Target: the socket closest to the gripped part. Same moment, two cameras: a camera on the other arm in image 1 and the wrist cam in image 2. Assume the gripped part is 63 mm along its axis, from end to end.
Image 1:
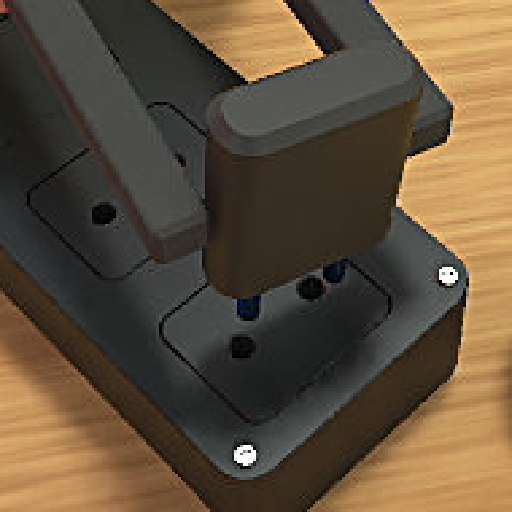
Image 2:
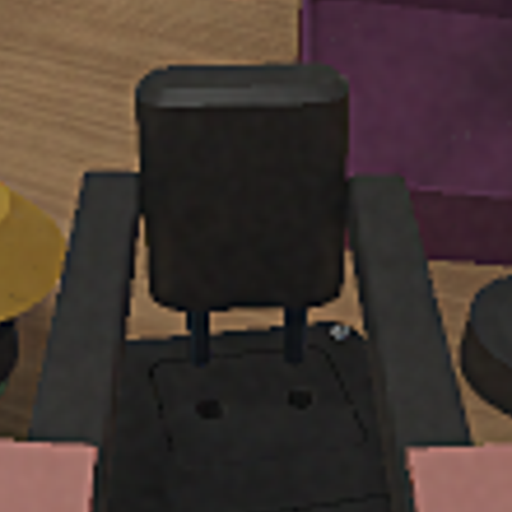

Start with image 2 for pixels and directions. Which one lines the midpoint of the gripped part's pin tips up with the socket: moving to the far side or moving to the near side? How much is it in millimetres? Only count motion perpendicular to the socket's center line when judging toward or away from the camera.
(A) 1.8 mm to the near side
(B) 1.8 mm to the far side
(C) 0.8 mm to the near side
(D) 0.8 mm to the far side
A
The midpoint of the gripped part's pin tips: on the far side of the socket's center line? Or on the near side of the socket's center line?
far side
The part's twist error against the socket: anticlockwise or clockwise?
The twist error is clockwise.
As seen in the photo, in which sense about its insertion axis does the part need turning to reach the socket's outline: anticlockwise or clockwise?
anticlockwise
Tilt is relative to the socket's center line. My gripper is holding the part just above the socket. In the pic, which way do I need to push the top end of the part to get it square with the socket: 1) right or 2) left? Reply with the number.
1
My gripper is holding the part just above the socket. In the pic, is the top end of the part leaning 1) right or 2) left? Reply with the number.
2
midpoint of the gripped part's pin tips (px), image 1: (291, 294)
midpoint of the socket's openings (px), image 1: (276, 316)
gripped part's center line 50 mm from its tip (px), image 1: (312, 137)
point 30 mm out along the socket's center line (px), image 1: (267, 238)
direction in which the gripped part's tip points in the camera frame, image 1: [-0.14, 0.58, 0.80]
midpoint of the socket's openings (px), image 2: (256, 403)
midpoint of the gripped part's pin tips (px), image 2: (247, 360)
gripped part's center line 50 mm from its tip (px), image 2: (243, 143)
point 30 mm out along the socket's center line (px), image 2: (272, 291)
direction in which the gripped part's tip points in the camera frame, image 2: [0.03, 0.93, 0.37]
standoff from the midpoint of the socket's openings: 10.1 mm
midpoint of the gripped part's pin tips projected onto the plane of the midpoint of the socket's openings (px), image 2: (242, 396)
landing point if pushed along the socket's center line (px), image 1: (293, 318)
